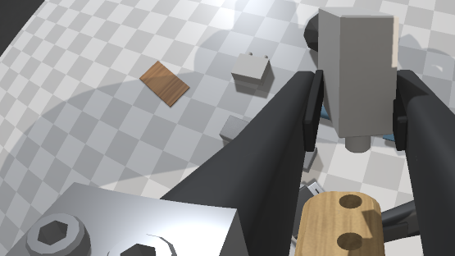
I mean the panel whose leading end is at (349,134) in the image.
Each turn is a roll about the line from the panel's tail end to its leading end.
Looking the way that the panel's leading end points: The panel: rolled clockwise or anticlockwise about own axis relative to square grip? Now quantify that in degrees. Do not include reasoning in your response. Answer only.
anticlockwise, 13 degrees
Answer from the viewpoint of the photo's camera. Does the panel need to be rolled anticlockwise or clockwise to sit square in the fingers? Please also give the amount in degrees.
clockwise, 13 degrees
